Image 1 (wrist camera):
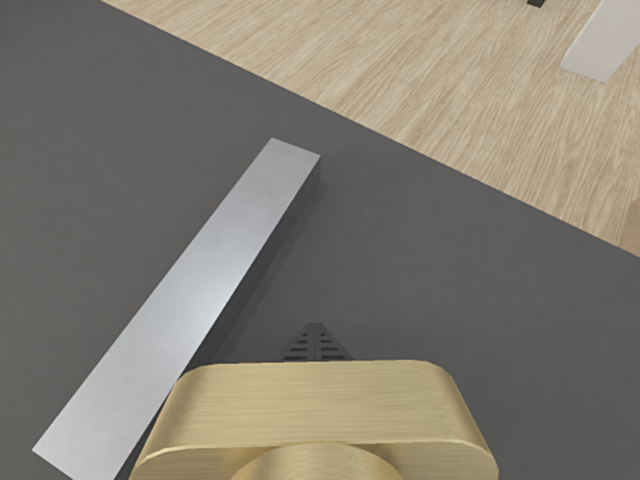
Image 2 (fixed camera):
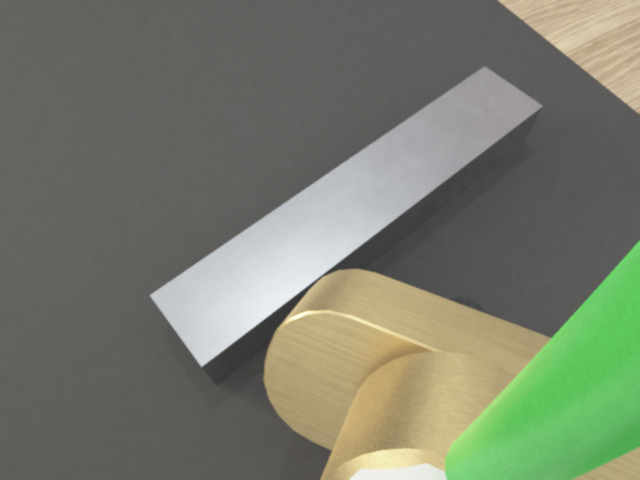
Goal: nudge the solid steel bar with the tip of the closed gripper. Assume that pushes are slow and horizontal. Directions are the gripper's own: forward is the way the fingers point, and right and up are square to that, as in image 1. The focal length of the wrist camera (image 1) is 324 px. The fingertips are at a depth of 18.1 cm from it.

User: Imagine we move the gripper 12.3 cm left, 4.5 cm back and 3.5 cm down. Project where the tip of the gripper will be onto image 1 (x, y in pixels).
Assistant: (50, 456)

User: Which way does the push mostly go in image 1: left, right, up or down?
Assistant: left

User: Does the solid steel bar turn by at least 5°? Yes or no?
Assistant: Yes

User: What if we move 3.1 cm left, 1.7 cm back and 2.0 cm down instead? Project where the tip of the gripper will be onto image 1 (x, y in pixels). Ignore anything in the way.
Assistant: (256, 379)
